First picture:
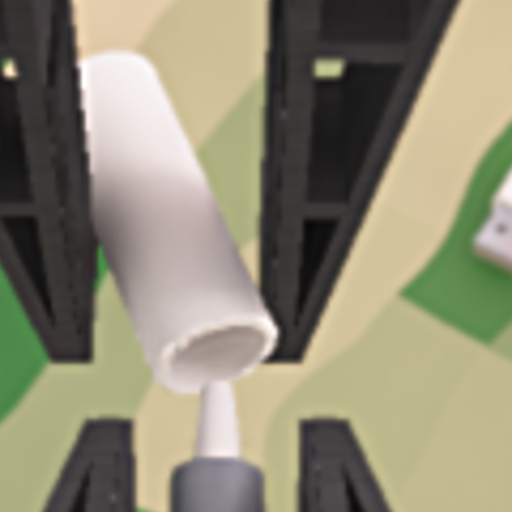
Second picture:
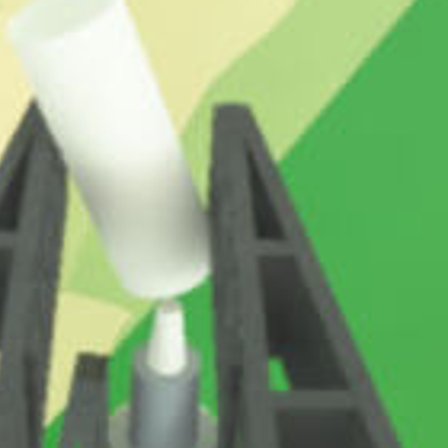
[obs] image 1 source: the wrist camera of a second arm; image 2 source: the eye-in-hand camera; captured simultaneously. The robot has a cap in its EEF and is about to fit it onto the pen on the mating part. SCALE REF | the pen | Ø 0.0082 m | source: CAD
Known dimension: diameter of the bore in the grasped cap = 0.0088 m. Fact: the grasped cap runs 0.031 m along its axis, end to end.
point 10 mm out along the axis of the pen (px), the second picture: (172, 231)
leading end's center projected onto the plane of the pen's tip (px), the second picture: (168, 293)
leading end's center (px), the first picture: (217, 357)
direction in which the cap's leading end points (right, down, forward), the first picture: [0.36, 0.78, -0.51]
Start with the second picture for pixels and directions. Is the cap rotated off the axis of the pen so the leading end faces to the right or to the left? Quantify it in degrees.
right, 21°
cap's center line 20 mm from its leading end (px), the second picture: (103, 108)
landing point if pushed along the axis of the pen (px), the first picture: (217, 400)
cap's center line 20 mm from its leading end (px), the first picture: (138, 180)
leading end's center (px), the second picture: (170, 264)
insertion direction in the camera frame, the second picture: [-0.05, 0.89, 0.45]
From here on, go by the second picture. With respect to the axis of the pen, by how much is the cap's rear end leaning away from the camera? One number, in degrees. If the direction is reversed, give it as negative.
0
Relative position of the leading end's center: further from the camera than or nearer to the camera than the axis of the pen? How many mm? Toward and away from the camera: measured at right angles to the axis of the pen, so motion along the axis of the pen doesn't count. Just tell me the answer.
further, 2.0 mm
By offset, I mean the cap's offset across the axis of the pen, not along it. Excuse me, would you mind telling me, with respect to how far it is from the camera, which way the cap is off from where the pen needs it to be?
Too far from the camera
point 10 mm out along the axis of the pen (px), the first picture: (217, 285)
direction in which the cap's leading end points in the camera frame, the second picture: [0.31, 0.85, 0.43]
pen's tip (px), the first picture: (216, 388)
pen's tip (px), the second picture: (169, 306)
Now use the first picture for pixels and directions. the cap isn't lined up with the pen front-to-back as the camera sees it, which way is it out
back, away from the camera
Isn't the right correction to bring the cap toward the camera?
Yes
